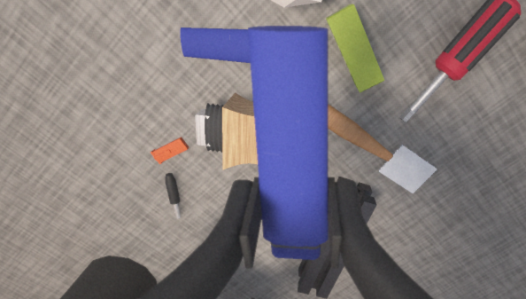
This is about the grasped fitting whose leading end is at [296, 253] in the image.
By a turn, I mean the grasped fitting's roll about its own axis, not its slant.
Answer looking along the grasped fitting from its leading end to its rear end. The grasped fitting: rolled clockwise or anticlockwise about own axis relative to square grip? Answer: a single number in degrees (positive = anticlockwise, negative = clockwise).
3.5
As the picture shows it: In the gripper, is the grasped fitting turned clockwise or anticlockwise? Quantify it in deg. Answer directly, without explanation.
3.5 degrees clockwise
